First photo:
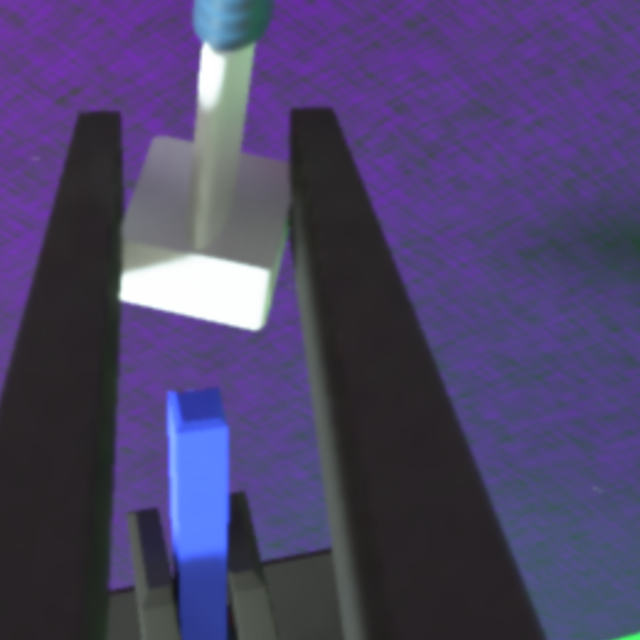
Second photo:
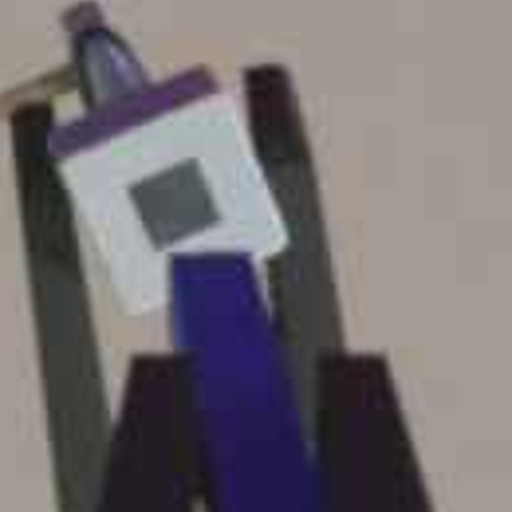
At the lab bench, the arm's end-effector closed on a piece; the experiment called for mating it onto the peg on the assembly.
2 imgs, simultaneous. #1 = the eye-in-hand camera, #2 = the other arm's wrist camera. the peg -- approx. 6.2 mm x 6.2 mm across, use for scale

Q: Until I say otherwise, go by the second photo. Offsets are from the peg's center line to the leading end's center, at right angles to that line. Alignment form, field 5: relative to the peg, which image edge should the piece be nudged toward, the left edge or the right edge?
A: Right edge
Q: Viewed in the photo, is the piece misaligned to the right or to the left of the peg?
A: Left
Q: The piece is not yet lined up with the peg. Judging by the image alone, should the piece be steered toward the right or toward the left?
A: Toward the right
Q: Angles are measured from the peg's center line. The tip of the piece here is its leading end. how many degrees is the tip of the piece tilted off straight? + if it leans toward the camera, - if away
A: +3°
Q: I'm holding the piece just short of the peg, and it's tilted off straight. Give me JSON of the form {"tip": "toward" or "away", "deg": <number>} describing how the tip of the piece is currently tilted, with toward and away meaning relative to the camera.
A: {"tip": "toward", "deg": 3}
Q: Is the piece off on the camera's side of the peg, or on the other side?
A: the other side
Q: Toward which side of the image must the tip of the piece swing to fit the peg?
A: Left
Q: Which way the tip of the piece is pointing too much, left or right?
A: It points too much to the right.
